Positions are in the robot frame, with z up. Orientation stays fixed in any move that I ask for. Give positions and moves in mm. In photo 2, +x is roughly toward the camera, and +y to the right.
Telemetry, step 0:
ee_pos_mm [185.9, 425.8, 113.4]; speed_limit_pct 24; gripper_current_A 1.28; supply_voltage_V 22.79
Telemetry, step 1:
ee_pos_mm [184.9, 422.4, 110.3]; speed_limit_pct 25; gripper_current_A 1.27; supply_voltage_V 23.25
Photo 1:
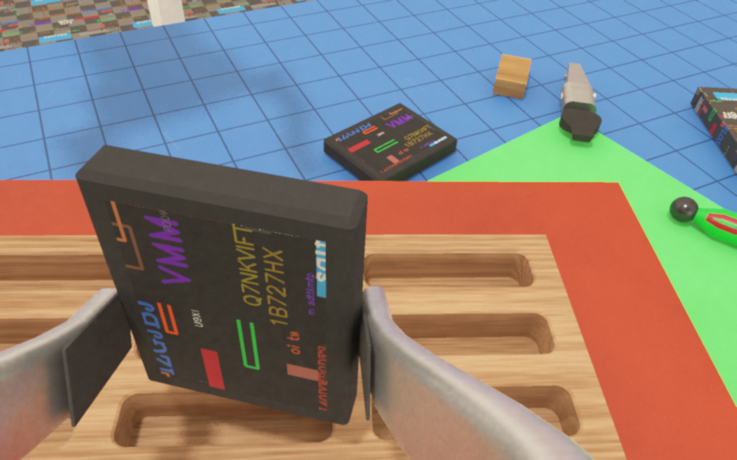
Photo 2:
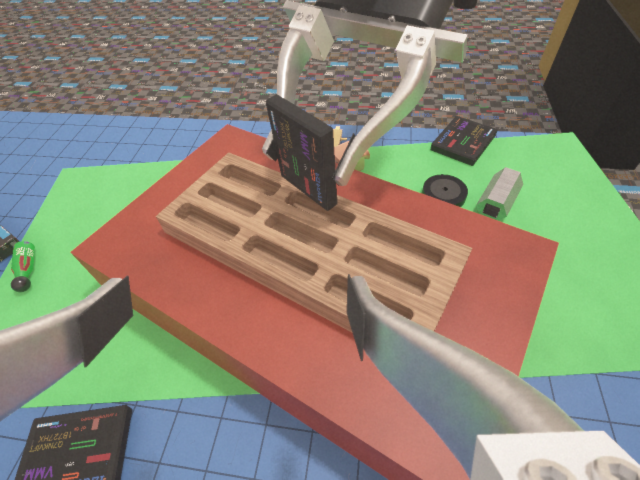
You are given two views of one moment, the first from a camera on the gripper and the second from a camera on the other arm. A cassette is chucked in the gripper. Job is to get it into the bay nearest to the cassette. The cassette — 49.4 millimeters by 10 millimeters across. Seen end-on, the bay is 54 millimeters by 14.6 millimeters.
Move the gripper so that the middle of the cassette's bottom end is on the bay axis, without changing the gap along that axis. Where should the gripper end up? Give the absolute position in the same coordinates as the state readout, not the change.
[189.0, 429.1, 110.3]
